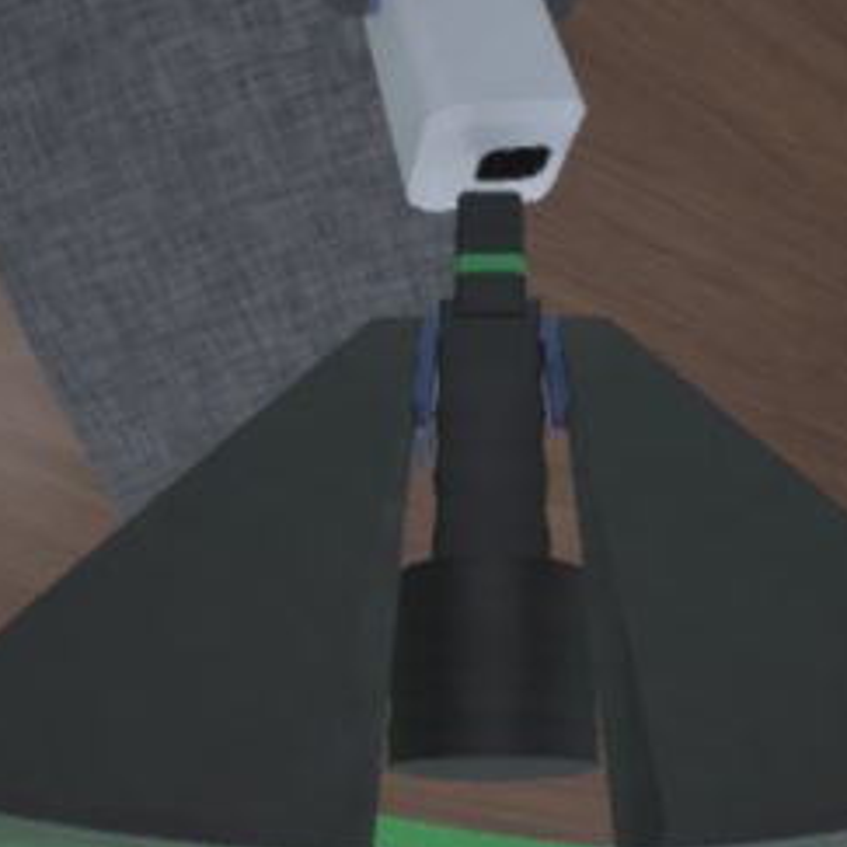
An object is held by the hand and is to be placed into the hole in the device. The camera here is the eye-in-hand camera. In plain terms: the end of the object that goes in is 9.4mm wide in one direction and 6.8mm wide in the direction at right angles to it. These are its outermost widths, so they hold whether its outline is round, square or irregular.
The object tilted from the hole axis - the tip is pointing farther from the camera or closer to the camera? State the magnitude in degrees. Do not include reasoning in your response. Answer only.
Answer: Farther, 13°
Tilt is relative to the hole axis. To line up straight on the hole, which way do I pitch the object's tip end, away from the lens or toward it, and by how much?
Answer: Toward the lens, 13°
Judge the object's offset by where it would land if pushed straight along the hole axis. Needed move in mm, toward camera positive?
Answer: -5.0 mm
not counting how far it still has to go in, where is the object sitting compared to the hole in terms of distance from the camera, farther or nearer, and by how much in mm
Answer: nearer, 5.0 mm
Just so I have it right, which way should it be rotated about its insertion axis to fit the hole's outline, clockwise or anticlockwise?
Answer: Clockwise
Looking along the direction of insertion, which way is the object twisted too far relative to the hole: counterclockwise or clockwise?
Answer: counterclockwise
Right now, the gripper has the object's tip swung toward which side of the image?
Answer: Right
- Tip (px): (489, 205)
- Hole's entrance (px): (513, 164)
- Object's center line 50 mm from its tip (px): (491, 534)
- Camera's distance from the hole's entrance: 14.4 cm
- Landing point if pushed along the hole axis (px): (475, 157)
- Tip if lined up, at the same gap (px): (528, 211)
